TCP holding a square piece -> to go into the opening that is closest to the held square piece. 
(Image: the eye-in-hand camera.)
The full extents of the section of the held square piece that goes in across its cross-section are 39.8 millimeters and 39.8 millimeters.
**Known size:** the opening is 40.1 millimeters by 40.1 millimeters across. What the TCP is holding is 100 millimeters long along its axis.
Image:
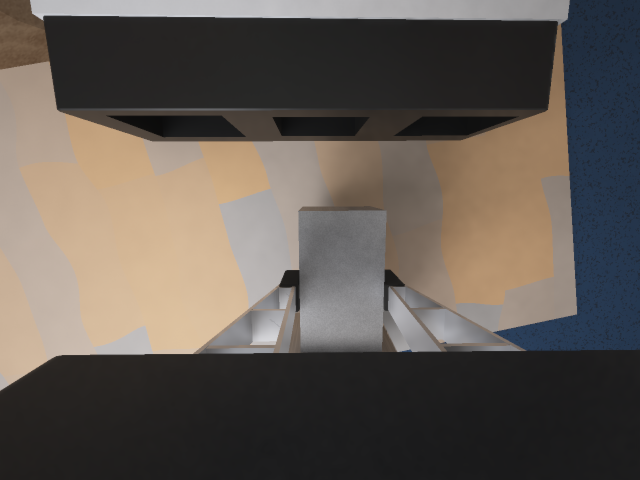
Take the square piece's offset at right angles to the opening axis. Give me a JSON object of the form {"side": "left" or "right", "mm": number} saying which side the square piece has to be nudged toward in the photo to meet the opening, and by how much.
{"side": "left", "mm": 10}
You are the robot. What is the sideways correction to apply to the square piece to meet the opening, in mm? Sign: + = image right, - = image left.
-10 mm
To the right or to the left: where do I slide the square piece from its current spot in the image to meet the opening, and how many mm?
To the left, 10 mm
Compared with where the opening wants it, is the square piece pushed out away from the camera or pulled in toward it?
Pushed out
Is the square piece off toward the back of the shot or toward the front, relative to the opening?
Toward the back
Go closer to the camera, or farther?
Closer.
